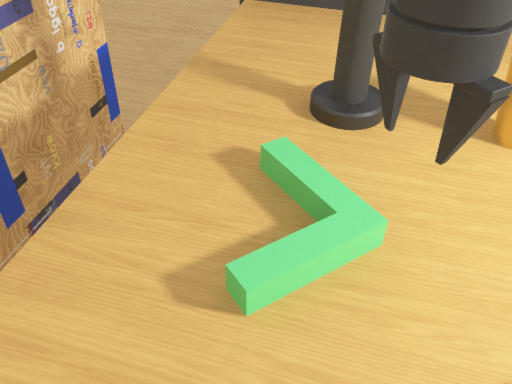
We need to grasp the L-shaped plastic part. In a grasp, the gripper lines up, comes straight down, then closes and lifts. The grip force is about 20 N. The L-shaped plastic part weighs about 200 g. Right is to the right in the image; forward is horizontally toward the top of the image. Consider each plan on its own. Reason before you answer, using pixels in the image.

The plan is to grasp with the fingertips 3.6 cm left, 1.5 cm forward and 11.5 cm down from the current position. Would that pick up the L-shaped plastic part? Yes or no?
Open fingertips: [319, 234] and [350, 265]
Their height above the table: 0.8 cm
Way in: clear.
The fingers overlap it by 2.1 cm from their tips.
Width at the pads: 2.9 cm
Once gripped, the pads press on it head-on.
Weight: about 200 g
Center of mass: [308, 218], 3.3 cm horizontally from the middle of where it's gripped
The pads can hold that.
Answer: Yes

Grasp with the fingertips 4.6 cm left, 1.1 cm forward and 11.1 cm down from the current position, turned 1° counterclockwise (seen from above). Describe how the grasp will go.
Open fingertips: [307, 234] and [338, 264]
Their height above the table: 1.2 cm
Way in: clear.
The fingers overlap it by 1.7 cm from their tips.
Width at the pads: 2.9 cm
Once gripped, the pads press on it head-on.
Weight: about 200 g
Center of mass: [308, 218], 3.5 cm horizontally from the middle of where it's gripped
The pads can hold that.
Answer: It's held firmly, and lifts cleanly.

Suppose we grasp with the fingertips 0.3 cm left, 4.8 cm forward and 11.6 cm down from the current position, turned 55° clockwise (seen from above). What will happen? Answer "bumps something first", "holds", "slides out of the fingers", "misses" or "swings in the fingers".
Open fingertips: [361, 238] and [372, 209]
Their height above the table: 0.7 cm
Way in: a finger hits the L-shaped plastic part at [367, 220].
Answer: bumps something first

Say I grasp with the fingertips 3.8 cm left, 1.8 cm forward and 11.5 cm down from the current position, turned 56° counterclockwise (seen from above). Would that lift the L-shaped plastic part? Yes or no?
Open fingertips: [307, 245] and [355, 247]
Their height above the table: 0.8 cm
Way in: a finger hits the L-shaped plastic part at [359, 228].
Answer: No

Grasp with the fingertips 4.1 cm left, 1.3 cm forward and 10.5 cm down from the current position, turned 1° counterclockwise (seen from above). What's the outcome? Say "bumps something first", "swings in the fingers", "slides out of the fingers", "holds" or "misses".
Open fingertips: [314, 228] and [345, 258]
Their height above the table: 1.8 cm
Way in: clear.
The fingers overlap it by 1.1 cm from their tips.
Width at the pads: 2.8 cm
Once gripped, the pads press on it head-on.
Weight: about 200 g
Center of mass: [308, 218], 3.3 cm horizontally from the middle of where it's gripped
The pads can hold that.
Answer: holds

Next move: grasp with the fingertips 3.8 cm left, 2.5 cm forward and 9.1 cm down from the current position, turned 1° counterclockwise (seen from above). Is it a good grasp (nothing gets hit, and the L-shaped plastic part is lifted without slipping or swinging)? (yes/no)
Open fingertips: [317, 205] and [350, 234]
Their height above the table: 3.2 cm
Way in: clear.
Between the pads: nothing. They close 0.3 cm short of it.
Answer: no

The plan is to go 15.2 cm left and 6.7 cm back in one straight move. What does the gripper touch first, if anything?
Path of the gripper's tip: [413, 145] to [165, 211]
Height above the table: 12.3 cm to 12.3 cm
Nothing is in the way.
Answer: Nothing
